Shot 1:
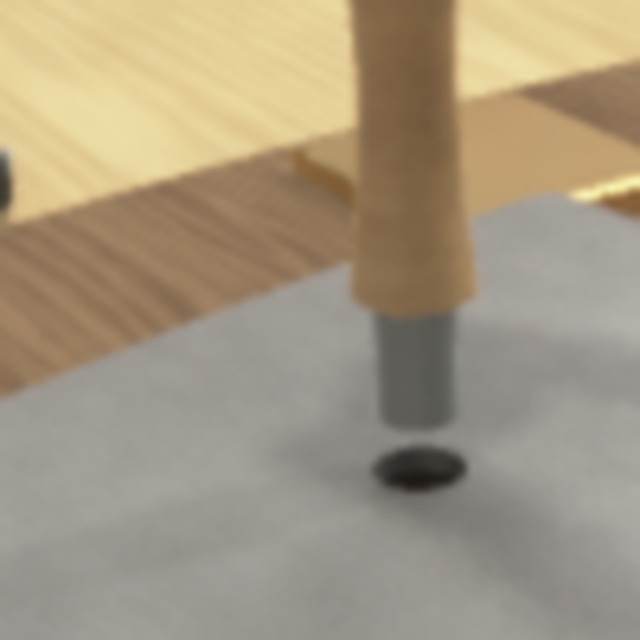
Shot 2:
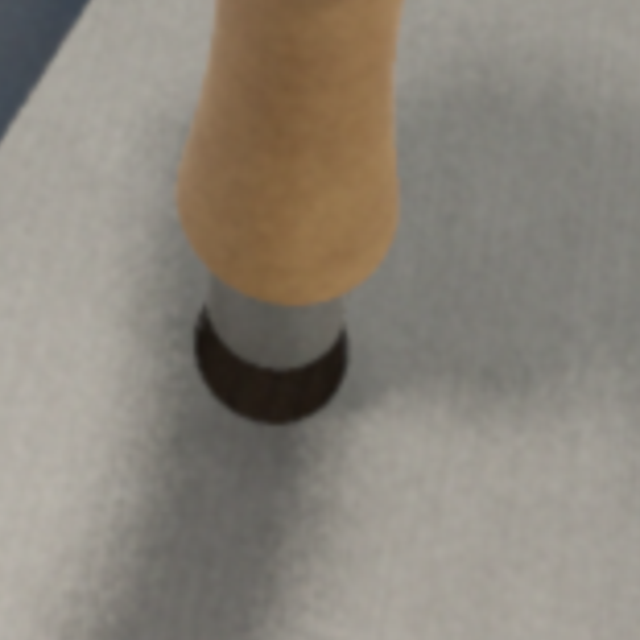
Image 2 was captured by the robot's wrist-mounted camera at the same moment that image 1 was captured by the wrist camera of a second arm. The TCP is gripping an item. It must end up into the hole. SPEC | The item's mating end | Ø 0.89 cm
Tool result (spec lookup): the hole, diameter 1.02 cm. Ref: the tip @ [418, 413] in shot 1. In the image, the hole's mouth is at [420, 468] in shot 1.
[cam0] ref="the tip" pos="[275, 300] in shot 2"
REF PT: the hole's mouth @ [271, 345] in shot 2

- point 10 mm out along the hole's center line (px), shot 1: [417, 385]
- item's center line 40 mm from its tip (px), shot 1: [404, 51]
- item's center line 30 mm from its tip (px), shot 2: [301, 63]
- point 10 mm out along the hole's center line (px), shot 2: [278, 277]
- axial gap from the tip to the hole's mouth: 6.7 mm
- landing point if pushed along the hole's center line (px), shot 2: [271, 345]
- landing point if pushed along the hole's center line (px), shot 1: [420, 468]
